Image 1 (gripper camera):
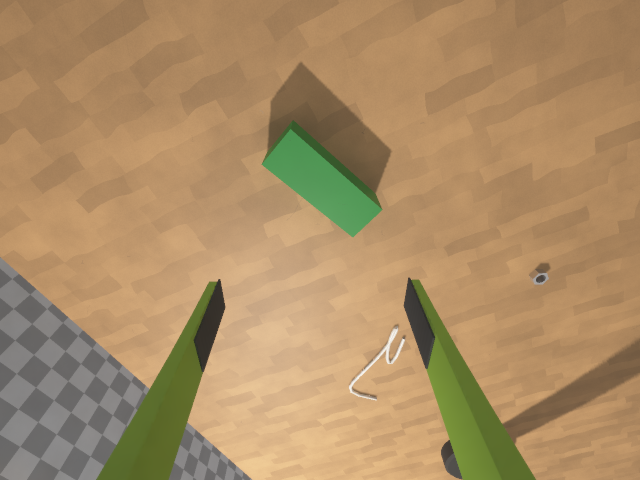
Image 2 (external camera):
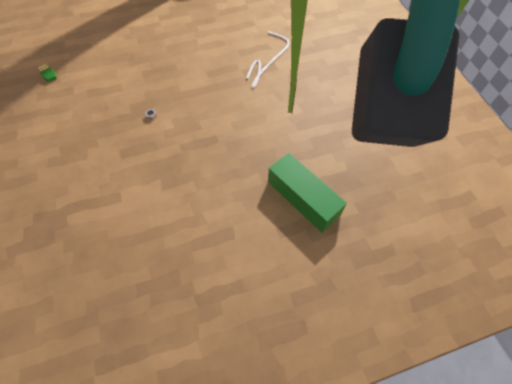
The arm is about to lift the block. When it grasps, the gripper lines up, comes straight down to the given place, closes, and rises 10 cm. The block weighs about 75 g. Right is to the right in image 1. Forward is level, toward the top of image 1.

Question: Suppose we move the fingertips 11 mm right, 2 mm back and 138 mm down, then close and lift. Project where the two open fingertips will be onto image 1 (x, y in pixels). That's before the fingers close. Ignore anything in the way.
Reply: (282, 175) and (374, 175)

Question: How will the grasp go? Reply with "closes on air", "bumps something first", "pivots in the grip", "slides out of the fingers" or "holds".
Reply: bumps something first

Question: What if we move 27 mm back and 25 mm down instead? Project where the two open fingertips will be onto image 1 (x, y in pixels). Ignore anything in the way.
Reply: (243, 304) and (385, 303)

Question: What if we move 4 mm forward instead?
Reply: (221, 285) and (406, 284)

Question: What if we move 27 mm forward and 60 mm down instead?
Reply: (243, 171) and (383, 171)

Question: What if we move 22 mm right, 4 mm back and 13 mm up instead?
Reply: (280, 324) and (476, 322)

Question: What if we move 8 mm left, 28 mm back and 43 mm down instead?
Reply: (234, 283) and (363, 282)

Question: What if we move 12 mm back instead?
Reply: (227, 317) and (401, 316)

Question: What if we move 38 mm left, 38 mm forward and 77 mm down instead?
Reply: (173, 139) and (306, 139)

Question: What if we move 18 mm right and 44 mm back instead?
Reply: (279, 371) and (433, 369)
